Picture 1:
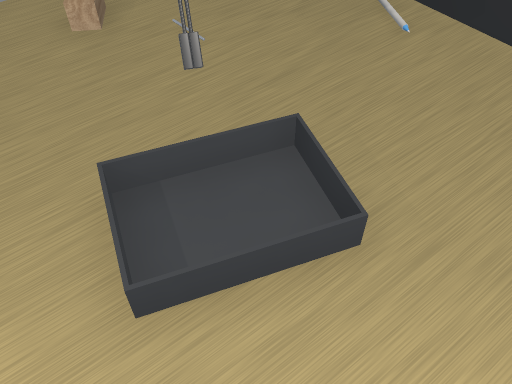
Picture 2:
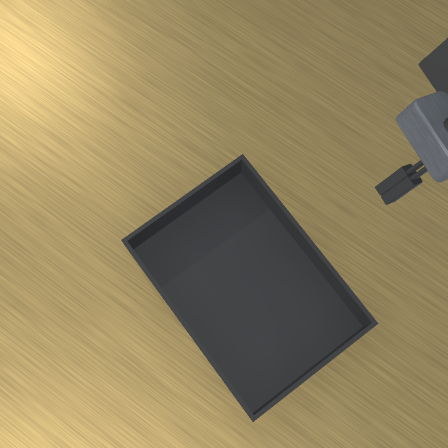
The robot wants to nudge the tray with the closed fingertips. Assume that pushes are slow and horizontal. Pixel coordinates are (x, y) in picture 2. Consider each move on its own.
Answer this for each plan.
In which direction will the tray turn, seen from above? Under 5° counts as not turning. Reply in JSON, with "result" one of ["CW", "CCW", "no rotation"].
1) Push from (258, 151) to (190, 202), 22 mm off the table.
{"result": "CCW"}
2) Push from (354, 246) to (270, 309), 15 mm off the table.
{"result": "CW"}
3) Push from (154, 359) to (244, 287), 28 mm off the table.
{"result": "no rotation"}
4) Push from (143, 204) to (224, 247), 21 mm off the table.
{"result": "CW"}
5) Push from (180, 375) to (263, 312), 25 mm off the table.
{"result": "CCW"}
